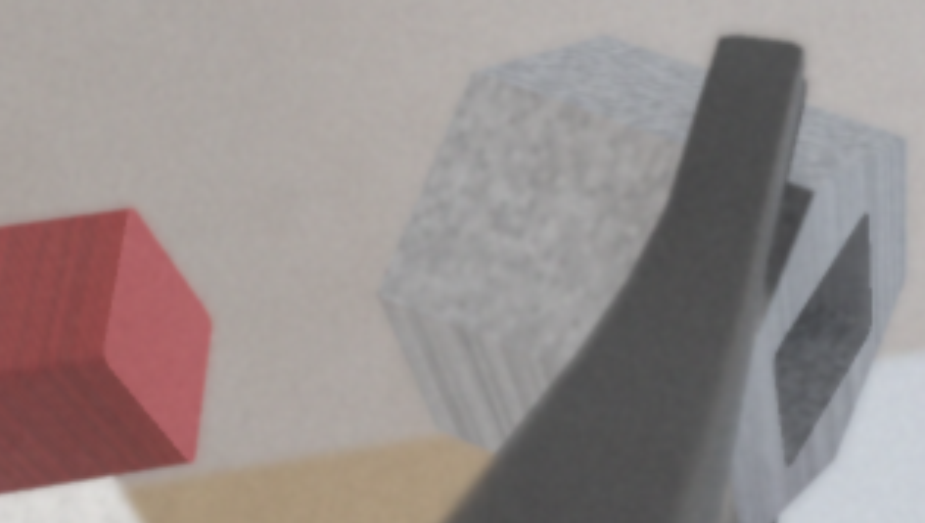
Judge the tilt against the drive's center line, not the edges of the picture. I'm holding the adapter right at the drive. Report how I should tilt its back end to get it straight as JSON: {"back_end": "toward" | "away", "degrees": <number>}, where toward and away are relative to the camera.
{"back_end": "away", "degrees": 21.9}
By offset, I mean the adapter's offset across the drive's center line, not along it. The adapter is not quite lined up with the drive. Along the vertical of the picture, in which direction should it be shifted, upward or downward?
Downward
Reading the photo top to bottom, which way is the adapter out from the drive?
Toward the top
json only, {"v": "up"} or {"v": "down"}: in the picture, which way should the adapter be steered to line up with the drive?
{"v": "down"}
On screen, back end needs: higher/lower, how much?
Higher, 26.6°
